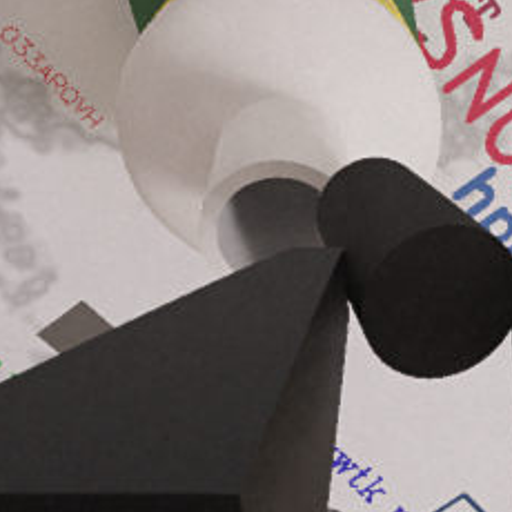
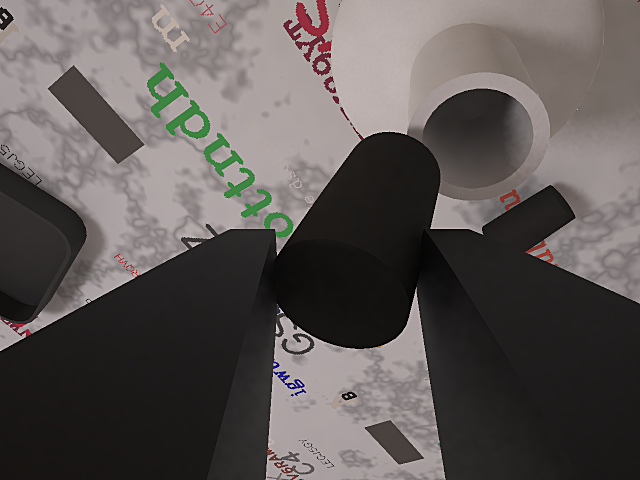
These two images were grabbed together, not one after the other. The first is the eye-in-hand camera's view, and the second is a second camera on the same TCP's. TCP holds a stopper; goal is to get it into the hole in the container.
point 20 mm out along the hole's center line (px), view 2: (485, 188)
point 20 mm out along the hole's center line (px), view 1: (277, 287)

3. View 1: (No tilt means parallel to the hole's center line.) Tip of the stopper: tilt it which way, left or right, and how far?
10° to the right

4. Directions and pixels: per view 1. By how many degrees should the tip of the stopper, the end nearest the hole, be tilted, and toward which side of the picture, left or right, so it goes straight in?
10° to the right
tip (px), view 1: (372, 211)
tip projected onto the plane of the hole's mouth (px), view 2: (394, 162)
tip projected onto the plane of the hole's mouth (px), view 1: (369, 198)
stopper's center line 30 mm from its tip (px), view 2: (352, 264)
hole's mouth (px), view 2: (476, 141)

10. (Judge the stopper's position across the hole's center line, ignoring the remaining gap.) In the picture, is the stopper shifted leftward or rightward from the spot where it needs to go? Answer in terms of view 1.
It's shifted rightward.

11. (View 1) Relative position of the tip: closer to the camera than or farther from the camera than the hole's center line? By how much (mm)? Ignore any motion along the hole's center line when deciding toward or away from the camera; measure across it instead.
closer, 6.1 mm

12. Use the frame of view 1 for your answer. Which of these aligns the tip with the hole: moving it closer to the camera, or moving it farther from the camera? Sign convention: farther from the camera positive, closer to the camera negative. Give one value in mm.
6.1
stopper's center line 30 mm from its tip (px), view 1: (425, 279)
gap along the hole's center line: 5.9 mm
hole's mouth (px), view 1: (280, 234)

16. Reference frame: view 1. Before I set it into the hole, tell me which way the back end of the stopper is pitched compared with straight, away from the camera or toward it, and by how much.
Toward the camera by 3°

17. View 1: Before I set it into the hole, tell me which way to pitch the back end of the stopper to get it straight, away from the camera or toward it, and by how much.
Away from the camera by 3°
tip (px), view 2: (392, 175)
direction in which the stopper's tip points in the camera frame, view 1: [-0.34, -0.36, 0.87]

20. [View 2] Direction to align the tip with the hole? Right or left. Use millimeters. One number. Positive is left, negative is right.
-17.4

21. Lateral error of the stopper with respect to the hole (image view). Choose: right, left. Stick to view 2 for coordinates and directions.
Left
